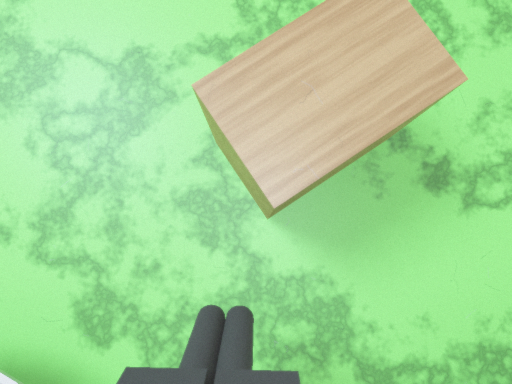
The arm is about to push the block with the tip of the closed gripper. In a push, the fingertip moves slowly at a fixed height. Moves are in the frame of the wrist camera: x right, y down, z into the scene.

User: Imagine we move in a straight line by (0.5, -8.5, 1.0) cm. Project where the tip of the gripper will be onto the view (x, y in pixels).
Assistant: (240, 96)

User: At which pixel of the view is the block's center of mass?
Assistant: (312, 118)

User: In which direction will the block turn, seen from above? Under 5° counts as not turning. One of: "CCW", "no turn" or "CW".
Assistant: CW

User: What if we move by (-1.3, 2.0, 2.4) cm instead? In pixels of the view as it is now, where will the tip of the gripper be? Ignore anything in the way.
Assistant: (197, 360)

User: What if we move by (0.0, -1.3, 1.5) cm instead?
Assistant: (228, 286)

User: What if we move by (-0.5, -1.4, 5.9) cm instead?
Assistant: (225, 262)

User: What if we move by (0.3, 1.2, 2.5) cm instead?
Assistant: (237, 340)

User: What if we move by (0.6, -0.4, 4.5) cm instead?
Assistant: (246, 289)

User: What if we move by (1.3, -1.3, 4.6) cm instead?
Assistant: (261, 269)
